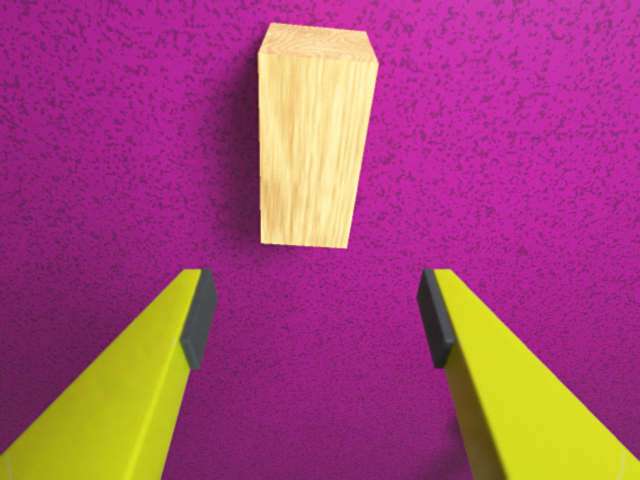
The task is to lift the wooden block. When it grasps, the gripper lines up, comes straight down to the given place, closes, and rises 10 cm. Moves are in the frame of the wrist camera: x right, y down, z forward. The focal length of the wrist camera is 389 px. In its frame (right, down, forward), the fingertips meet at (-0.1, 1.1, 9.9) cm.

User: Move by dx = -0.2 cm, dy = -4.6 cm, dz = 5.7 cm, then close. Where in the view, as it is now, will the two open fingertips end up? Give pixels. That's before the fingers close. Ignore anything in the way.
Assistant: (248, 153) and (378, 153)

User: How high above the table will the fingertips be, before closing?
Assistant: 2.7 cm

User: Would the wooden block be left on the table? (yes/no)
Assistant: no

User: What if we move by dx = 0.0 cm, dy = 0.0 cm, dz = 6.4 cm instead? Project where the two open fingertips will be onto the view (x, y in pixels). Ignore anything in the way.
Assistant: (257, 266) and (381, 265)

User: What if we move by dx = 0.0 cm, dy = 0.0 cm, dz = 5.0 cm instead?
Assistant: (250, 268) and (385, 268)

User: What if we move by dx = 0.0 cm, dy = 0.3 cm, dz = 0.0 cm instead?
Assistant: (215, 293) and (418, 293)

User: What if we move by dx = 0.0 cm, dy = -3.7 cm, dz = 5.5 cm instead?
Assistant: (252, 173) and (383, 173)
